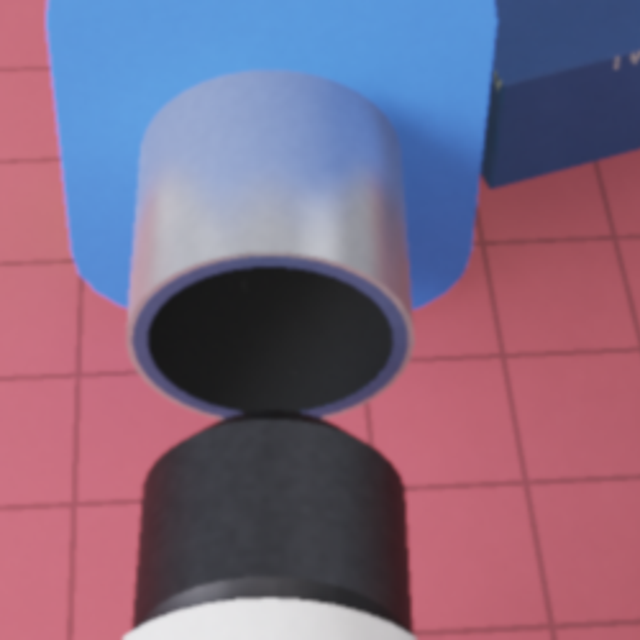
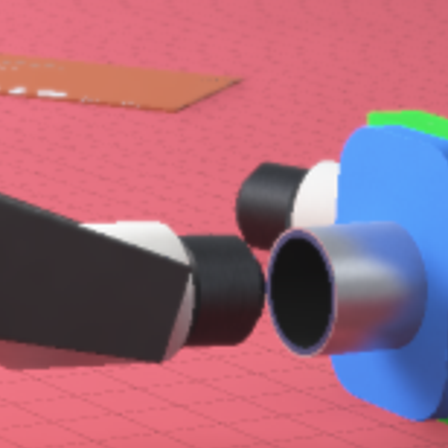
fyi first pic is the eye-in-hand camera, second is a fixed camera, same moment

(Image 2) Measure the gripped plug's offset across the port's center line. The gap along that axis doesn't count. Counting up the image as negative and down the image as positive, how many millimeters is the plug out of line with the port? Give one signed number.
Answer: -1.1 mm

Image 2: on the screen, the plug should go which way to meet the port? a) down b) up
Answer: a

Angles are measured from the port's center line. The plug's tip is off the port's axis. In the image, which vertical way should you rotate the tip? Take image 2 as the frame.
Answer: Up

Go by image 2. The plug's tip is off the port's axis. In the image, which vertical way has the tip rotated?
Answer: Down
